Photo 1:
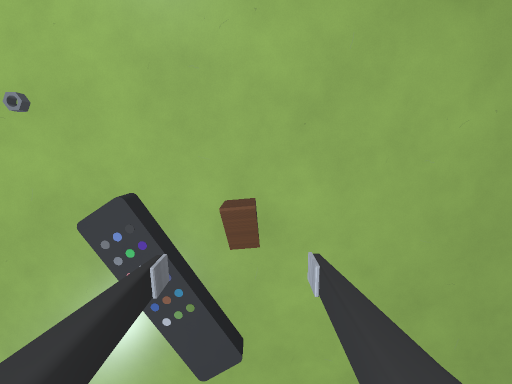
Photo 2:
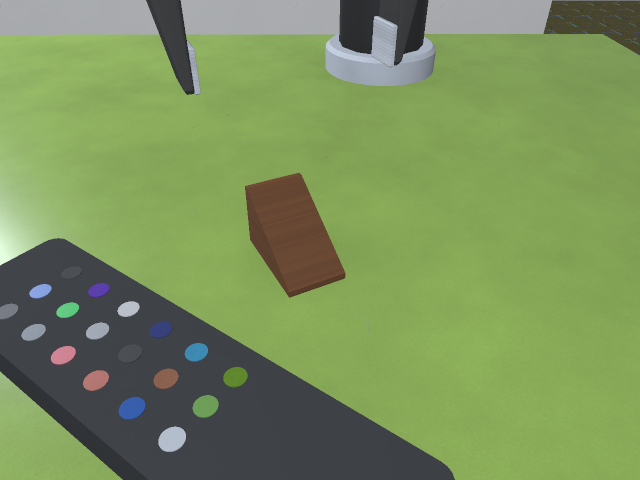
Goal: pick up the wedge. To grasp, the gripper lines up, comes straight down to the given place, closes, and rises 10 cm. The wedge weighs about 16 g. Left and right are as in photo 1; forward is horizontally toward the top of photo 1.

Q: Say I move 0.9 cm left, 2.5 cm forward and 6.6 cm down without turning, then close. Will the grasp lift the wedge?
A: No

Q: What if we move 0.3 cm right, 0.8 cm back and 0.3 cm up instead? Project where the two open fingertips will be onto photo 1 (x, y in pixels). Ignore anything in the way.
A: (173, 286) and (314, 284)

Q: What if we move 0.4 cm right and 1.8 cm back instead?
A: (178, 301) and (313, 299)

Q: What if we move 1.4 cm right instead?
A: (198, 267) and (337, 265)

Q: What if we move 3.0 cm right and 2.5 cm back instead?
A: (231, 312) and (365, 310)

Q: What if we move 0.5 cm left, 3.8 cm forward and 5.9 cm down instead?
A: (191, 177) and (284, 176)
